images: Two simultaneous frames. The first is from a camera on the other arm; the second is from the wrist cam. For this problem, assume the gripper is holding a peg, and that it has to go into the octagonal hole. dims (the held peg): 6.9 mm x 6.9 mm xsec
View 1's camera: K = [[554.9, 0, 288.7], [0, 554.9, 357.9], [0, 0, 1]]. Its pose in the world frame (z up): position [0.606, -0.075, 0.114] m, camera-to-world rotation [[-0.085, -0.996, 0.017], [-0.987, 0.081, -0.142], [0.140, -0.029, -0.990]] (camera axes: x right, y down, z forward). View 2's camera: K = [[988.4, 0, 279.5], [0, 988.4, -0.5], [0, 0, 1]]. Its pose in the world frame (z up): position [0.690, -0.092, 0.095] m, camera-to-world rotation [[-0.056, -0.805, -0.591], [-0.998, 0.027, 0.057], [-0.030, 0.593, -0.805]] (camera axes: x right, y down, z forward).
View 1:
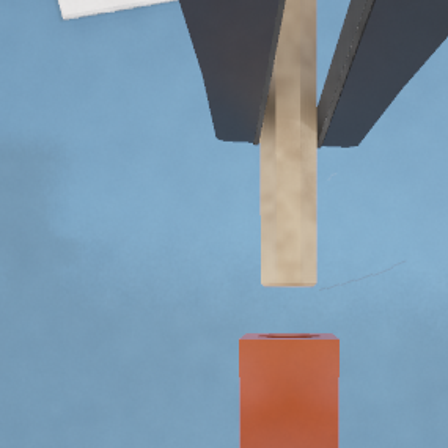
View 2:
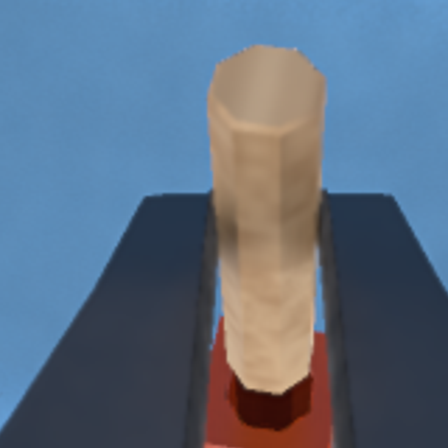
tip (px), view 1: x=289, y=286
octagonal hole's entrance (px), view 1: x=289, y=335
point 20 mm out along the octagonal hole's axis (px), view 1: x=289, y=174
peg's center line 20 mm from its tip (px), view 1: x=288, y=121
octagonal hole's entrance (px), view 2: x=270, y=386
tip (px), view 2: x=270, y=353
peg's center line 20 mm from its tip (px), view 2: x=268, y=221
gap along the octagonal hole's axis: 6.2 mm
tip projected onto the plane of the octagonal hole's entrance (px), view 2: x=270, y=386
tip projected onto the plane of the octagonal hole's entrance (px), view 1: x=289, y=335
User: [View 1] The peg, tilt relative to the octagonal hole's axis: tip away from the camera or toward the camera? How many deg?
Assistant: 0.1° toward
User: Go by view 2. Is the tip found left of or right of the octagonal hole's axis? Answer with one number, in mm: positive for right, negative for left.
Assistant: 0.0
